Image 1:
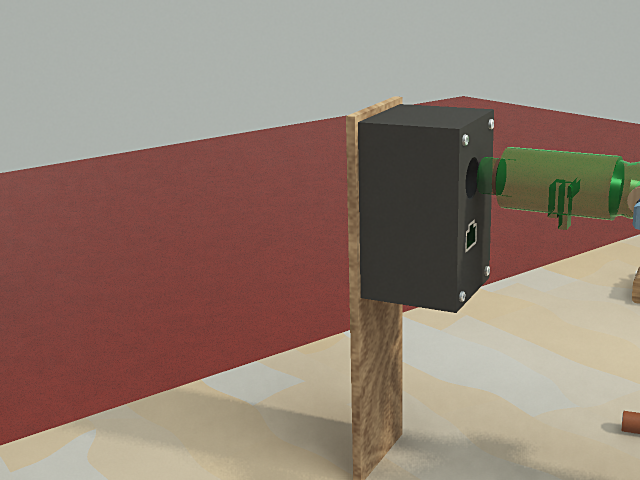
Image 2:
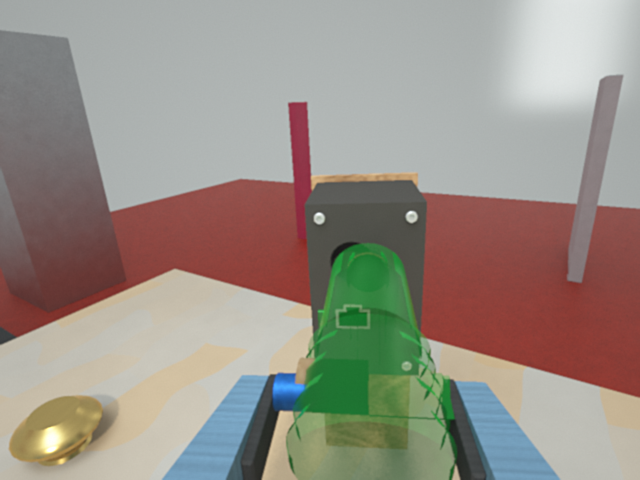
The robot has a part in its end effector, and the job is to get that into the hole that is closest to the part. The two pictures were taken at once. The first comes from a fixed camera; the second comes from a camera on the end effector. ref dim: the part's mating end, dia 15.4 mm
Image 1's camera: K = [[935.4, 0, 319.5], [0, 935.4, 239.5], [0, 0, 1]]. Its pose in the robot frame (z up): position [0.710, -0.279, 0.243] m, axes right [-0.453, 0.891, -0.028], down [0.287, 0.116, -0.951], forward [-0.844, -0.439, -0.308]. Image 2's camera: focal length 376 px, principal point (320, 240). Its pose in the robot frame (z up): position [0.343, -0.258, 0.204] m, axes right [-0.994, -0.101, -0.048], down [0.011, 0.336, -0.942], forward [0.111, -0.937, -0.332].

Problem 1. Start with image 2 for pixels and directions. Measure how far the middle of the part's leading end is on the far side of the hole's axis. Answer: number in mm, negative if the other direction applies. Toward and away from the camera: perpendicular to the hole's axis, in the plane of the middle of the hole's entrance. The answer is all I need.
-0.1
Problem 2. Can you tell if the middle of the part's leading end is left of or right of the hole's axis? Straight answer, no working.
right
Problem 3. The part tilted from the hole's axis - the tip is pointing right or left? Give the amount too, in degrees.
right, 0.9°
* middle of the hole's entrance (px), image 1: (472, 178)
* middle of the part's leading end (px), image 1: (482, 175)
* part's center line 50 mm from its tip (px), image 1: (604, 187)
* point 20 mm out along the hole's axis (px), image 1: (519, 182)
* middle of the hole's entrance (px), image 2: (351, 262)
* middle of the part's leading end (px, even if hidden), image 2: (367, 264)
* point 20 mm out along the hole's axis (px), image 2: (350, 285)
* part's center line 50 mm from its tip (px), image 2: (368, 340)
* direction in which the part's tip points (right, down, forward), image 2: [0.12, -0.34, 0.93]
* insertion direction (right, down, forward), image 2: [0.10, -0.34, 0.94]
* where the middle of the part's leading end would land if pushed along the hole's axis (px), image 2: (367, 262)
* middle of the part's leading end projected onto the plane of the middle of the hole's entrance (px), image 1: (477, 174)
